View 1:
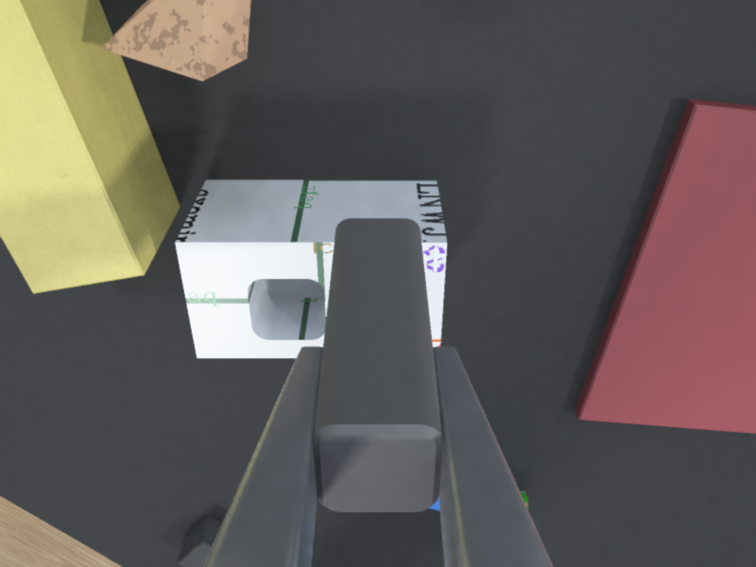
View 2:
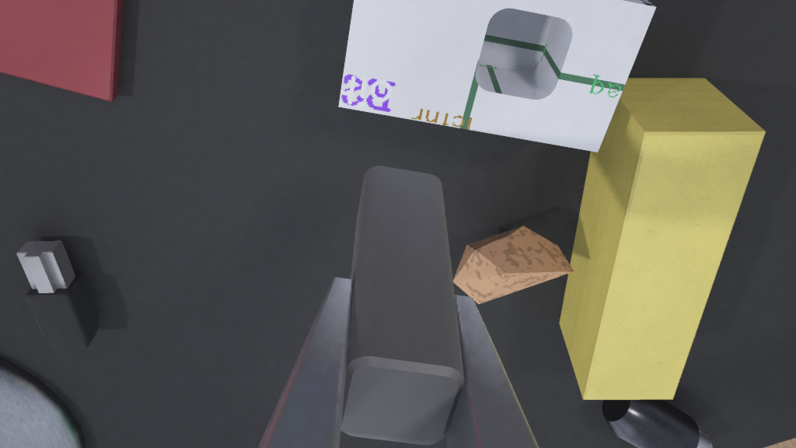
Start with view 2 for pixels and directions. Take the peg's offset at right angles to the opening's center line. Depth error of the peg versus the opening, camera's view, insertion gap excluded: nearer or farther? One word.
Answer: farther

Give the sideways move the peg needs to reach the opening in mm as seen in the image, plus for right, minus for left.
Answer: +33 mm
